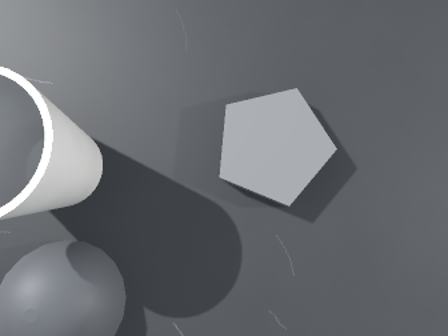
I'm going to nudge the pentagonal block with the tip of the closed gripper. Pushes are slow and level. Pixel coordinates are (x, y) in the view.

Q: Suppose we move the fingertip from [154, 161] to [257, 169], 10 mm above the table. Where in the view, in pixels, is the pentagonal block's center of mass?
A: [273, 146]

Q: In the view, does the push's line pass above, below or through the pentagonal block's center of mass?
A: Below it

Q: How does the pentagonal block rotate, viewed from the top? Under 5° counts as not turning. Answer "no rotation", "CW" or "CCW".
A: CCW
